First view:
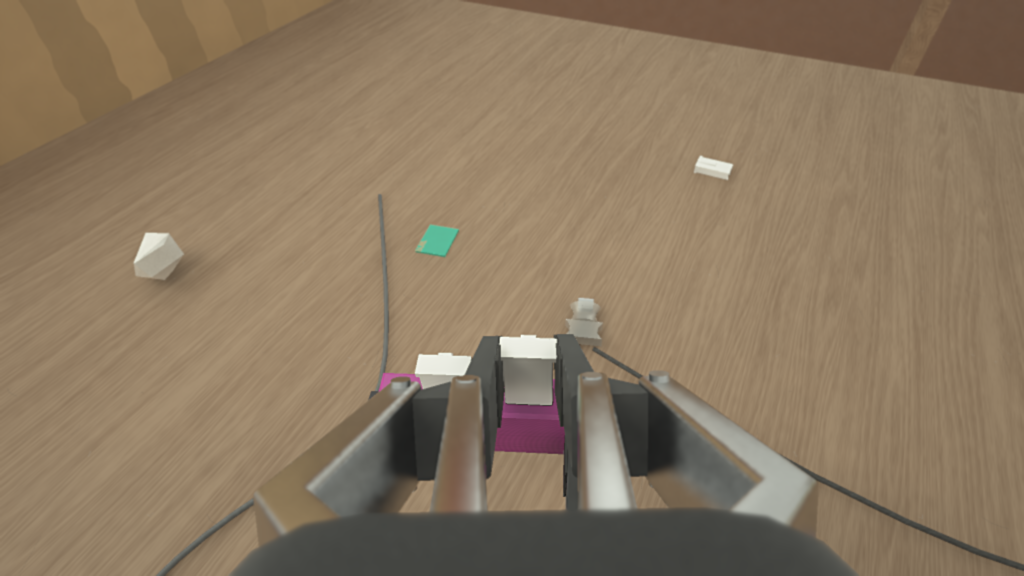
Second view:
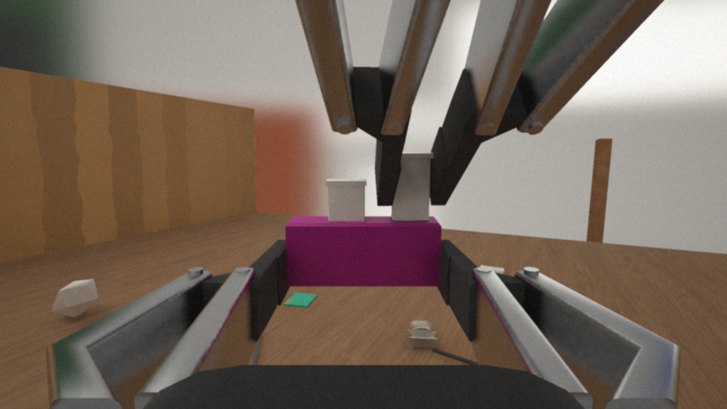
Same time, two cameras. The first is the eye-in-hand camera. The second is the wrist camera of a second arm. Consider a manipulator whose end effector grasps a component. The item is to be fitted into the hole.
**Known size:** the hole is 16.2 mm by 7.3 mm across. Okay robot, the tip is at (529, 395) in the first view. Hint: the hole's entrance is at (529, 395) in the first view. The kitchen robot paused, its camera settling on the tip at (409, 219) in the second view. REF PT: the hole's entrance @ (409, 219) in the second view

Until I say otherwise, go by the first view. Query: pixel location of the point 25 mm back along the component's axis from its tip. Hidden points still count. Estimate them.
(528, 354)
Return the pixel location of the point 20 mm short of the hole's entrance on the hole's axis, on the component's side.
(528, 362)
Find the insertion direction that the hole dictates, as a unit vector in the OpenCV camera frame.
[0.04, 0.65, 0.76]
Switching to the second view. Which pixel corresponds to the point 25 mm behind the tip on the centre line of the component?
(411, 161)
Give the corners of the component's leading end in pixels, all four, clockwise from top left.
(391, 217), (426, 217), (429, 220), (392, 220)
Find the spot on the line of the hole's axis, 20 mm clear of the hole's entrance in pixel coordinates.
(410, 173)
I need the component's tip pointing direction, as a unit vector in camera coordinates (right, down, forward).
[0.00, 0.98, 0.19]
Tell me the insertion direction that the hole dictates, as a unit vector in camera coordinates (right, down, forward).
[0.00, 0.98, 0.19]
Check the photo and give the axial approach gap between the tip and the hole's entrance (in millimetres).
0.2 mm
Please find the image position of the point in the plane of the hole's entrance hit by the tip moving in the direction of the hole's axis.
(409, 219)
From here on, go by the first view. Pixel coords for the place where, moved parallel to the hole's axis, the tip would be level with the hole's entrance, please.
(529, 396)
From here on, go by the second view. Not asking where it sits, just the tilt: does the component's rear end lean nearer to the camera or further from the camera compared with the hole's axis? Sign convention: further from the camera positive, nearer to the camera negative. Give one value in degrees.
0
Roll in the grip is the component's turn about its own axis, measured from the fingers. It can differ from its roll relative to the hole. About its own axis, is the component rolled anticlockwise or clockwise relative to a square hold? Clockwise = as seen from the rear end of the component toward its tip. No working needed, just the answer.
clockwise
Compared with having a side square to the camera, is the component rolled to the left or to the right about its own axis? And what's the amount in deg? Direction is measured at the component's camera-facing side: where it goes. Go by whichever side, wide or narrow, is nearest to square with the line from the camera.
right, 7 degrees
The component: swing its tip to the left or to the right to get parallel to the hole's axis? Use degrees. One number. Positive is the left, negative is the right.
0
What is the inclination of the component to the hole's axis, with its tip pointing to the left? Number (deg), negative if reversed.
0
